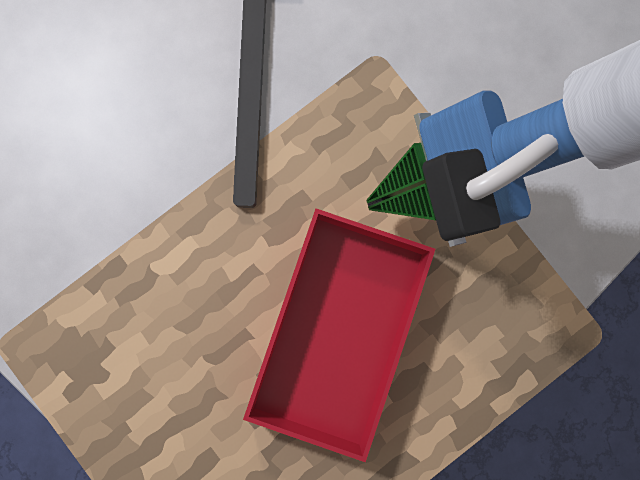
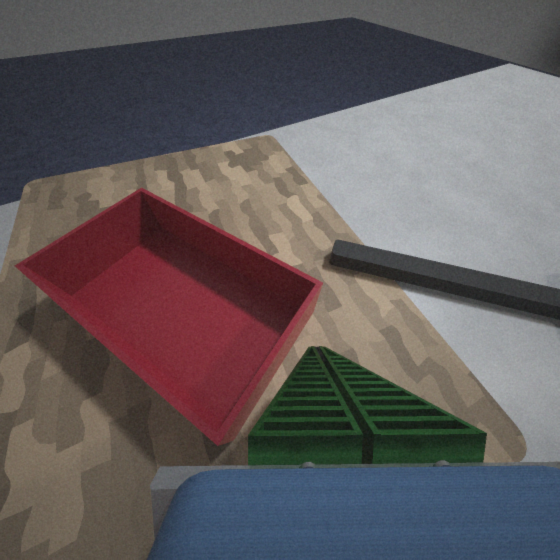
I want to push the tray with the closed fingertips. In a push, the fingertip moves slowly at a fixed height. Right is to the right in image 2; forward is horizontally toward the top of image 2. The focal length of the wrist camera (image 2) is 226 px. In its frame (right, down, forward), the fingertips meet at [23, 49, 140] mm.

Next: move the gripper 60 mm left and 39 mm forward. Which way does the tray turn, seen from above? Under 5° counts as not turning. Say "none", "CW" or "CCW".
none

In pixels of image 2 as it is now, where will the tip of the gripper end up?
[226, 301]
